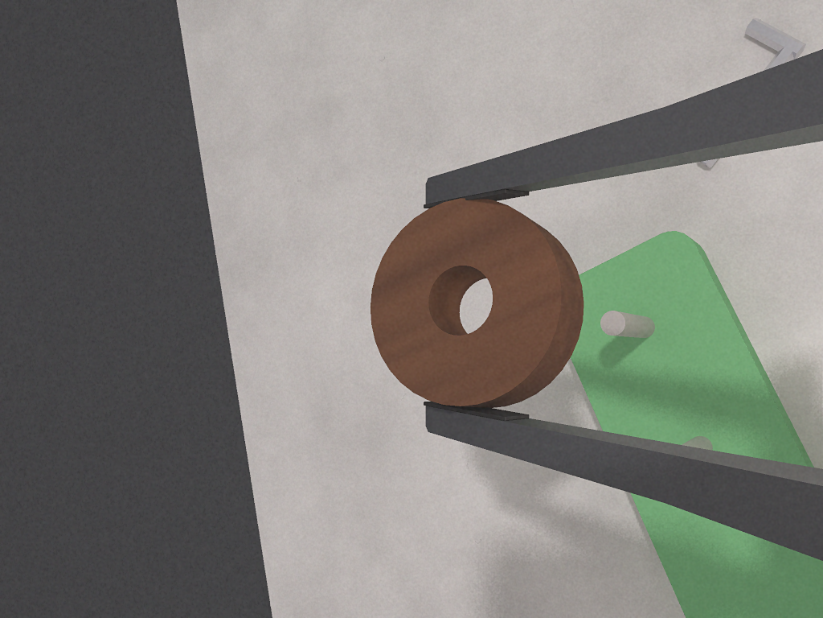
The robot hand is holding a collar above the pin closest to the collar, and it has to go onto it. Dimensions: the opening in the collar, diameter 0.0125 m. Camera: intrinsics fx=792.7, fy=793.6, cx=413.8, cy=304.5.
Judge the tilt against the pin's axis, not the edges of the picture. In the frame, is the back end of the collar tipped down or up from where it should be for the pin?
up

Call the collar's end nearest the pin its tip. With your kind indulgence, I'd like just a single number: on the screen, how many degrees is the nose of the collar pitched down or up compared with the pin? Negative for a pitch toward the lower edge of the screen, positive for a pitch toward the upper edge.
-4.9°
